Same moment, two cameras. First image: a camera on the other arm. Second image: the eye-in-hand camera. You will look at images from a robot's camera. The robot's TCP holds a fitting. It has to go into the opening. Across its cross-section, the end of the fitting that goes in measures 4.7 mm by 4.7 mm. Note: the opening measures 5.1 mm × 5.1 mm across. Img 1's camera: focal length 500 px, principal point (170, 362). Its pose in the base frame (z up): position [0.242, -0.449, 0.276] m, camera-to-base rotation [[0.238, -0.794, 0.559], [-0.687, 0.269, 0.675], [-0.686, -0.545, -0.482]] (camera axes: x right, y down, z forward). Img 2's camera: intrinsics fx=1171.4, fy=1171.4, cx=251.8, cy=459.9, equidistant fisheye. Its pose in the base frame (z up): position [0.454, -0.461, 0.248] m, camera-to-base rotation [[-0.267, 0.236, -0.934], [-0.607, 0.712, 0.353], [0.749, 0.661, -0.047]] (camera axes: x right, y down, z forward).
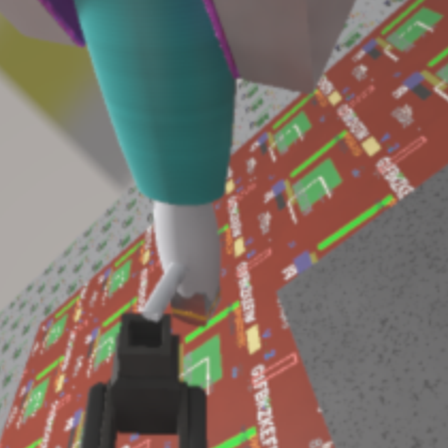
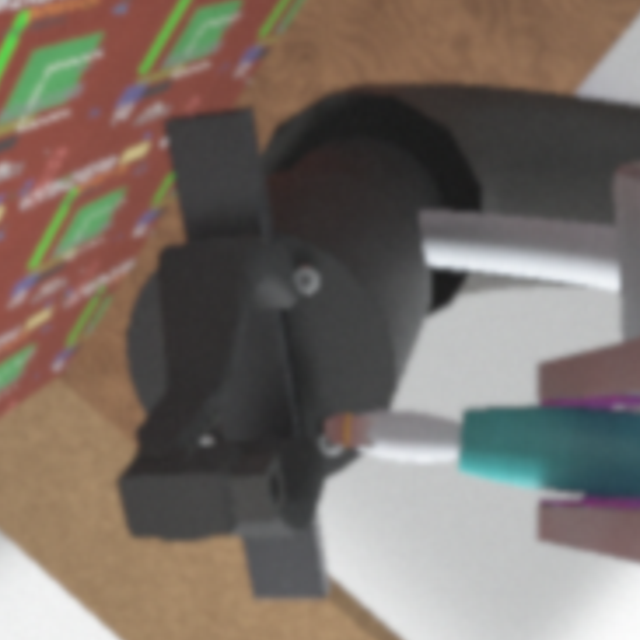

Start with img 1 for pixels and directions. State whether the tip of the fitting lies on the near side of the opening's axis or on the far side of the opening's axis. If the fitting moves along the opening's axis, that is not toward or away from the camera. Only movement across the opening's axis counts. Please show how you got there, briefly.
Img 1: tip at (198, 318), opening at (145, 333)
Img 2: tip at (326, 428), opening at (275, 487)
Let g be the gap along the axis, d the offset away from img 1's camera, and s the offset to the right in img 1
s ≈ 7.5 mm
In img 1 it looks 1.6 mm out along the axis: 0.62 g + 0.78 d - 0.06 s = 1.6
In img 2 it looks 8.1 mm out along the axis: 0.96 g - 0.24 d - 0.12 s = 8.1
Solving: g = 8.4 mm, d = -4.0 mm
=> Near side
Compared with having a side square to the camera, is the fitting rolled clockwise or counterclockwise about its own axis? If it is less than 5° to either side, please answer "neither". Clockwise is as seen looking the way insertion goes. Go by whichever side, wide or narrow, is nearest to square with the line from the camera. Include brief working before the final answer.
Across its tip, its midline runs from (190, 316) to (207, 321)
Square to the camera, that would run from (189, 320) to (208, 317)
So it's rolled about 29° clockwise
=> Clockwise
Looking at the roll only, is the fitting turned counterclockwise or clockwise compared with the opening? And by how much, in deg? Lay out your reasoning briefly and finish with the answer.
Across its tip, its midline runs from (190, 316) to (207, 321)
Matched to the opening, that would run from (189, 319) to (208, 318)
So it's rolled about 23° clockwise
=> Clockwise, 23°
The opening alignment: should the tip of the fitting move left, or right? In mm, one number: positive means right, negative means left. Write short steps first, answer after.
Tip at (198, 318), opening at (145, 333)
Gap along the axis ≈ 8.3 mm
Pushed straight in, it lands at (195, 355)
Its miss has a component of 50.7 px right
Scale that way ≈ 6.74 px/mm
Offset = 50.7 / 6.74 = 7.5 mm
=> -7.5
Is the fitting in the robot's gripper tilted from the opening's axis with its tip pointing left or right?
Right
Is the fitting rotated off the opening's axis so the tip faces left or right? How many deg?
Right, 8°
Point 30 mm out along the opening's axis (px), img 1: (135, 149)
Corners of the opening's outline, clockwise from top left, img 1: (129, 319), (162, 320), (161, 347), (127, 346)
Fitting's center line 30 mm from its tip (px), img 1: (166, 88)
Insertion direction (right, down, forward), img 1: [-0.01, 0.57, 0.82]
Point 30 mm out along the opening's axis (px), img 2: (471, 479)
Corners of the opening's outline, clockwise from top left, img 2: (276, 465), (281, 494), (274, 509), (269, 480)
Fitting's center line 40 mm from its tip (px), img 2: (591, 451)
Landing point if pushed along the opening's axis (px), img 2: (273, 431)
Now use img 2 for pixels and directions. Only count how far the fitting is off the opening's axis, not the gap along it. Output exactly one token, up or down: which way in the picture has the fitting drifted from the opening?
up
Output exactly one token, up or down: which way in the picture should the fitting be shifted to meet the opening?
down
